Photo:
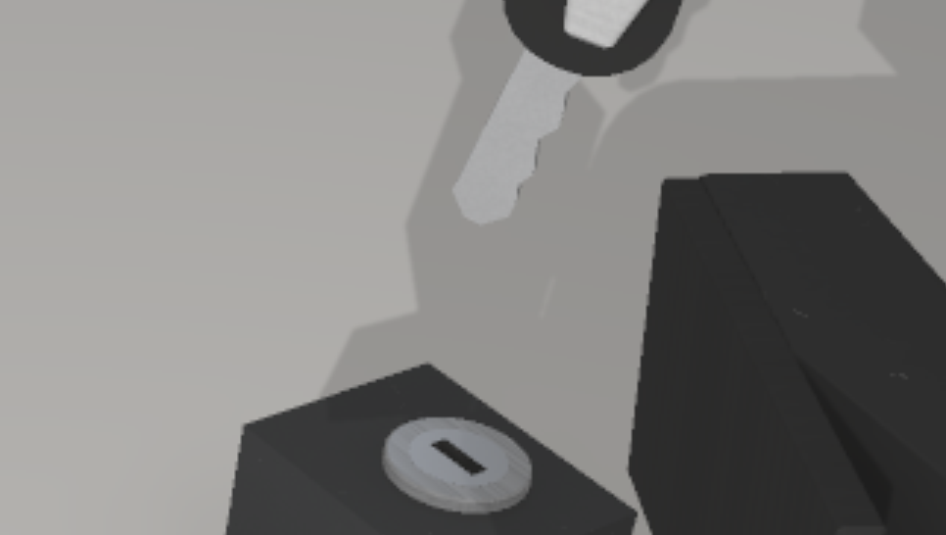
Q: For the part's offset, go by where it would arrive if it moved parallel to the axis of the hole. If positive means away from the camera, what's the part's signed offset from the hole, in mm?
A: -4 mm
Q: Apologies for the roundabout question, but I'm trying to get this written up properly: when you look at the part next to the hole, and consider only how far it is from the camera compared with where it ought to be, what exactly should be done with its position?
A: Move it farther from the camera
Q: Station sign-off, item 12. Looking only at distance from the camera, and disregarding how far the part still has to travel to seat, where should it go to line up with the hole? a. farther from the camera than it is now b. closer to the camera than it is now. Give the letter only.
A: a
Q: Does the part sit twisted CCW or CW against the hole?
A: It sits twisted 35° CCW.
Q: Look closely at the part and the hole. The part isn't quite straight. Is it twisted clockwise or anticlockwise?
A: anticlockwise
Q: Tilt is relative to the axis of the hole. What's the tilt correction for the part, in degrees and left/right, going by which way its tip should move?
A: 13° right
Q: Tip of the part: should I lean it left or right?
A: Right.
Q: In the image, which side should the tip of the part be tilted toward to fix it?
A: Right
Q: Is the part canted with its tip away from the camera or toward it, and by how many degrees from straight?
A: Tip away from the camera, 8°
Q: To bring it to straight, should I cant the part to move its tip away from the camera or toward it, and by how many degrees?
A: Tip toward the camera, 8°
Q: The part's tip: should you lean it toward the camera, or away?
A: toward
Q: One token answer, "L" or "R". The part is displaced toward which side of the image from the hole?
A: L
